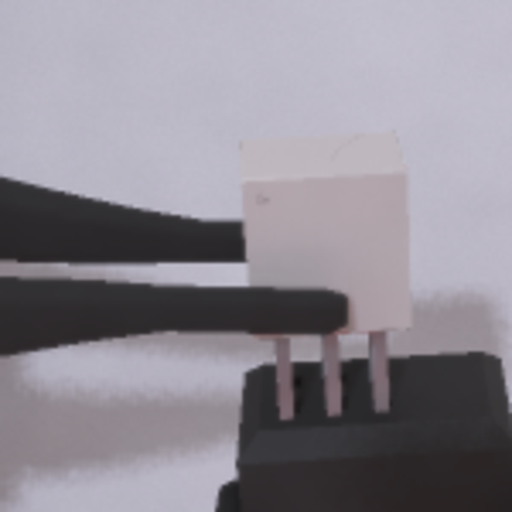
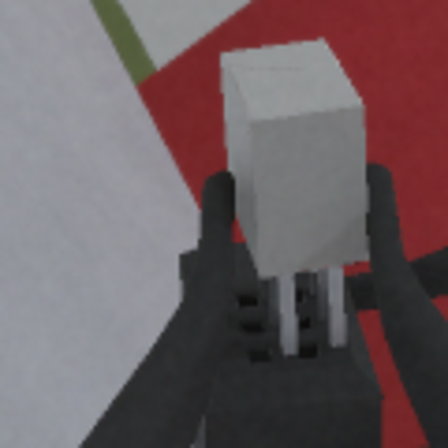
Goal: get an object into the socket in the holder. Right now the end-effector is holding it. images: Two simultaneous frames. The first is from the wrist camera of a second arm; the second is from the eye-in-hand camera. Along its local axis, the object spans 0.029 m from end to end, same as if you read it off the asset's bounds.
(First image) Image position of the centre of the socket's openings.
(335, 390)
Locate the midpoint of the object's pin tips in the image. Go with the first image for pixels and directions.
(332, 399)
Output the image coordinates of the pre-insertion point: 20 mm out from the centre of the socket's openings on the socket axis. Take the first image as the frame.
(323, 229)
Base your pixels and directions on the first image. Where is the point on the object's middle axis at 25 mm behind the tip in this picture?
(322, 186)
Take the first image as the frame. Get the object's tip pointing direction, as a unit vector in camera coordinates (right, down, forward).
[0.01, 0.90, 0.43]
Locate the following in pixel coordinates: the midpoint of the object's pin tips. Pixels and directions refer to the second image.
(302, 319)
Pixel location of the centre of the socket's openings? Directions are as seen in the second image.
(277, 324)
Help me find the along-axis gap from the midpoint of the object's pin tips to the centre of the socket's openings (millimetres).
0.5 mm
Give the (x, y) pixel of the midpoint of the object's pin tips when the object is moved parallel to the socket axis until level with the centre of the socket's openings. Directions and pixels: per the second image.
(302, 323)
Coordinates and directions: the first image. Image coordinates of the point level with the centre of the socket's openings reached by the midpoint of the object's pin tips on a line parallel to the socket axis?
(332, 403)
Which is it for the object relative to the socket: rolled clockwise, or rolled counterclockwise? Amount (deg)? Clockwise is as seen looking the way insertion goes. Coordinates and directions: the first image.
counterclockwise, 4°
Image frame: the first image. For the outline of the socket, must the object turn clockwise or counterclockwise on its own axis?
clockwise
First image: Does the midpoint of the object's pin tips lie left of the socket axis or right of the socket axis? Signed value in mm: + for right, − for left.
-0.4
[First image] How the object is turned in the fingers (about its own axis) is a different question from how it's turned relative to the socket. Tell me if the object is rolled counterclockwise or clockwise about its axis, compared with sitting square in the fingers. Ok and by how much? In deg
counterclockwise, 12°
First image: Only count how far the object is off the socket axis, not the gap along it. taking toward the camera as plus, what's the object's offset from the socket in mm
+2.6 mm
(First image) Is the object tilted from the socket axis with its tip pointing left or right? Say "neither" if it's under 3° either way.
neither
